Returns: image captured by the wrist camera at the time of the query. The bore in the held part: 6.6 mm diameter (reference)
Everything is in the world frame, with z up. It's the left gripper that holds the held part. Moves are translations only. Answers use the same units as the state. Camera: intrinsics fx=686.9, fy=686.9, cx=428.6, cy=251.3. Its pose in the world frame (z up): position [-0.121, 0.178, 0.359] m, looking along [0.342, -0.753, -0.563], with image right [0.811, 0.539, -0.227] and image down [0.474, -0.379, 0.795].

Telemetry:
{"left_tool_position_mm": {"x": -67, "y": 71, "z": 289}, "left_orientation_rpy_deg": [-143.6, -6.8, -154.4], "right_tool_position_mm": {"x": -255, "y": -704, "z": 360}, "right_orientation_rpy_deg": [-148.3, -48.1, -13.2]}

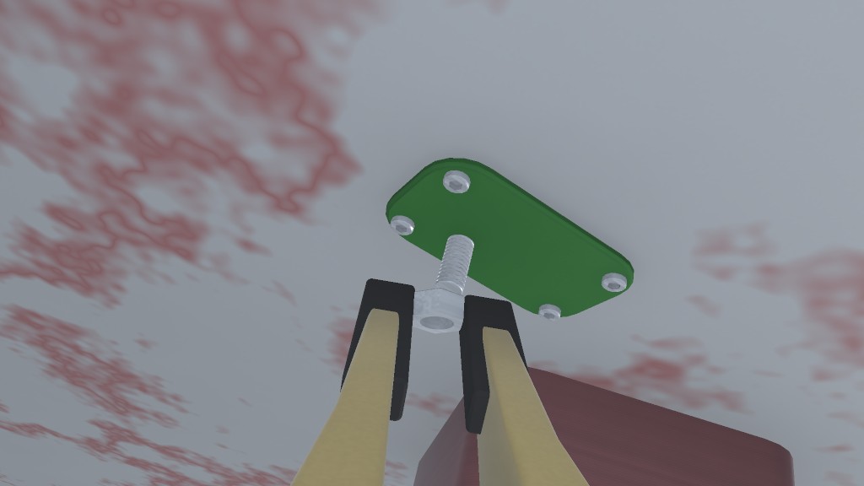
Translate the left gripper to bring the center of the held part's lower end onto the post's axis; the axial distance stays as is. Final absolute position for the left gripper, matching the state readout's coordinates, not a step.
{"x": -64, "y": 69, "z": 289}

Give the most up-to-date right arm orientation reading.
[-148.3, -48.1, -13.2]

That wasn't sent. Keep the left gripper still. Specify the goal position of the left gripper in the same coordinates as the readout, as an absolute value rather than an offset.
{"x": -67, "y": 71, "z": 289}
